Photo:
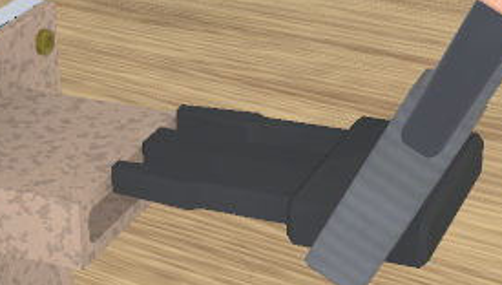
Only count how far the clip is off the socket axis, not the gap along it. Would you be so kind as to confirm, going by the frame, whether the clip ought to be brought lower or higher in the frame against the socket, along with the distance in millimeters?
Lower, 6.6 mm
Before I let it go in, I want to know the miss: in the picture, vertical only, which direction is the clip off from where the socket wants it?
Up
